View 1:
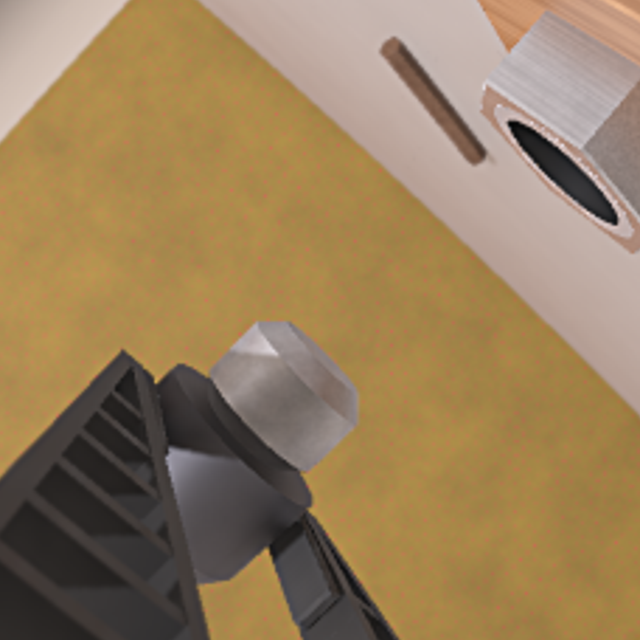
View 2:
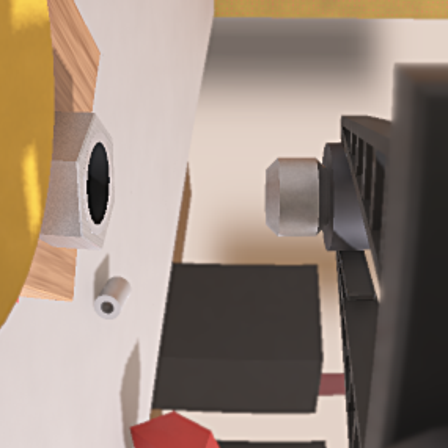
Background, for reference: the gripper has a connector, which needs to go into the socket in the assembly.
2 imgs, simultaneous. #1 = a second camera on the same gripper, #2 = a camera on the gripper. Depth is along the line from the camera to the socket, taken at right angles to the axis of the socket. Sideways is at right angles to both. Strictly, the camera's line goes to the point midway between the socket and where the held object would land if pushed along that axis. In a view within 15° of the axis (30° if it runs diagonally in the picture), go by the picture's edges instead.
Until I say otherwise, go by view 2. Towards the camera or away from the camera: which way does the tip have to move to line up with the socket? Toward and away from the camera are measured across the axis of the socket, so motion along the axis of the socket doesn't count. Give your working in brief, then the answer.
View 2: tip at [265, 197], socket at [98, 183]
View 1: tip at [323, 357], socket at [563, 172]
Let g be the gap along the axis, d the offset away from view 2's camera, and s the offset downward in view 2
s ≈ 2.1 mm
In view 2 it looks 37.7 mm out along the axis: 0.96 g + 0.28 d = 37.7
In view 1 it looks -6.5 mm across the axis (down is positive): -0.7 d - 0.71 s = -6.5
Solving: g = 37.2 mm, d = 7.2 mm
Answer: towards
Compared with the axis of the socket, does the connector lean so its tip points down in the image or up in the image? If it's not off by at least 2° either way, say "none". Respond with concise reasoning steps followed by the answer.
Tip at [265, 197]
20 mm back along its center line: [352, 196]
If it were straight, that would be at [353, 196]
The difference has a component of 0.5 px up in the image
At about 4.3 px/mm, that's 0.5 / 4.3 = 0.1 mm
Its rear end leans asin(0.1 / 20) = 0° that way
Answer: none
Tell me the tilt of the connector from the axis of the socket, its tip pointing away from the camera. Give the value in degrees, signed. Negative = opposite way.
-2
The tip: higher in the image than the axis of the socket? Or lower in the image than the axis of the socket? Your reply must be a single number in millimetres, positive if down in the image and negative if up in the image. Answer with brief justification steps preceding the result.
Tip at [265, 197], socket at [98, 183]
Gap along the axis ≈ 37.1 mm
Pushed straight in, it lands at [106, 192]
Its miss has a component of 8.9 px down in the image
Scale that way ≈ 4.34 px/mm
Offset = 8.9 / 4.34 = 2.1 mm
Answer: 2.1
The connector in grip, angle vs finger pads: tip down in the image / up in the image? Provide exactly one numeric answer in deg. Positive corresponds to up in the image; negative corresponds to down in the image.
1
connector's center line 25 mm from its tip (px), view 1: [185, 491]
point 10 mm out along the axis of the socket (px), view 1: [510, 232]
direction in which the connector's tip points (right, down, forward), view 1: [0.68, -0.72, -0.16]
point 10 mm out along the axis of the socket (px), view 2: [142, 185]
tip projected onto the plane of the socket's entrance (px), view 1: [522, 141]
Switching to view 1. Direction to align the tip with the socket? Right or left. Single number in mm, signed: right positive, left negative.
6.4
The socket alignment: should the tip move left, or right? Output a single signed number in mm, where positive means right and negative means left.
6.4
